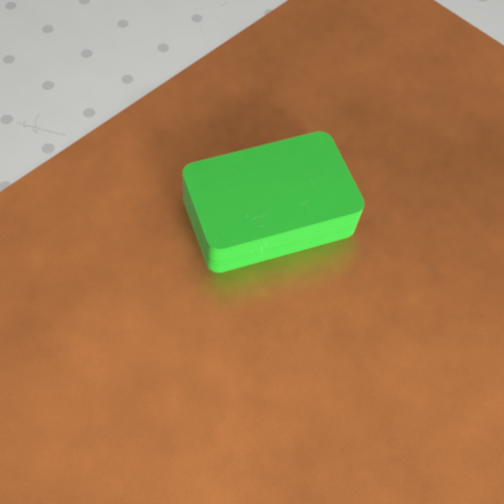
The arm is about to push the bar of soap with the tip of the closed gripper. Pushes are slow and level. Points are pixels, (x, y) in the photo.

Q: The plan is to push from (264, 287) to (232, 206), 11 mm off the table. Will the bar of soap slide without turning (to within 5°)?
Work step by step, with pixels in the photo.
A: In the photo, it goes mostly up.
The center of mass is at (270, 200).
The push's line passes left of the center of mass.
Pushing up, left of the center of mass, turns it clockwise.
Answer: No
